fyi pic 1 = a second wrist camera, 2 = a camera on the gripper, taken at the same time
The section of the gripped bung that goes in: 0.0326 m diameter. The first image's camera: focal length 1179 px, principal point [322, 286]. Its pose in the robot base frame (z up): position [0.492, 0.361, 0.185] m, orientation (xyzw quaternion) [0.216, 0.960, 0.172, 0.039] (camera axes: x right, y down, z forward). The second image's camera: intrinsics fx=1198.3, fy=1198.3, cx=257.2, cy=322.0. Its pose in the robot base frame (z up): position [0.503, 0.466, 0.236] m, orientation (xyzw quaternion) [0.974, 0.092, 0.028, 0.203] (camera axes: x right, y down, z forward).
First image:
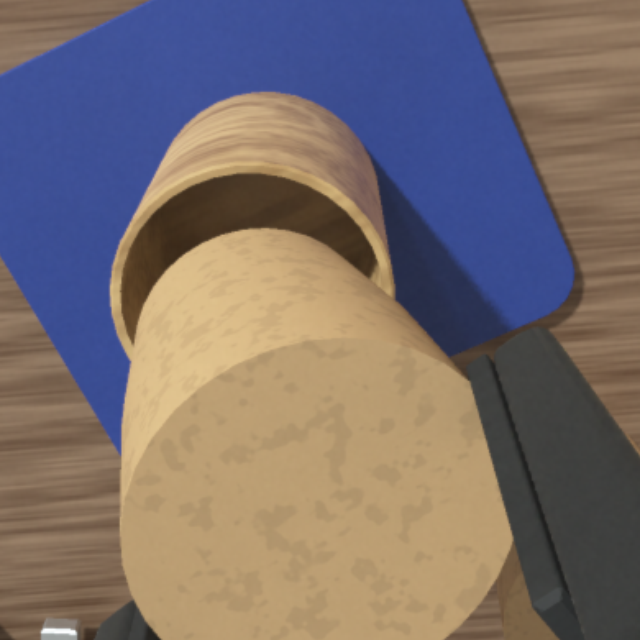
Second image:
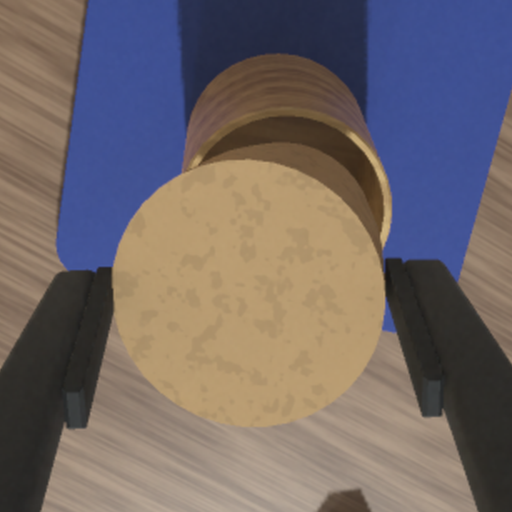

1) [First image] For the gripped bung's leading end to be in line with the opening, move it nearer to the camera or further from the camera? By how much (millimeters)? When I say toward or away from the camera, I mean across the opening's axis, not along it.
Nearer, 0.2 mm

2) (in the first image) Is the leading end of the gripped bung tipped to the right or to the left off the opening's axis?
Left

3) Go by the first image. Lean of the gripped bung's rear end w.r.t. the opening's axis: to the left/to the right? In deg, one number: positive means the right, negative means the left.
+11
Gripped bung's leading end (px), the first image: [258, 344]
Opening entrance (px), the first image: [252, 301]
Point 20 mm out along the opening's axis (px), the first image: [242, 366]
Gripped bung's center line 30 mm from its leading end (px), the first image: [306, 473]
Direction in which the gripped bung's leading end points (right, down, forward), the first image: [-0.20, -0.35, 0.92]
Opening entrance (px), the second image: [284, 213]
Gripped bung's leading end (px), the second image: [282, 232]
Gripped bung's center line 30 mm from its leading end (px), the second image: [256, 280]
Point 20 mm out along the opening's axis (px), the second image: [290, 256]
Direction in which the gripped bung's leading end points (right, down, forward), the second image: [0.14, -0.28, 0.95]
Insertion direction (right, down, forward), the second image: [-0.02, -0.40, 0.92]
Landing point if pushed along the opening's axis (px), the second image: [280, 207]
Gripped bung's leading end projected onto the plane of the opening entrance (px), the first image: [263, 304]
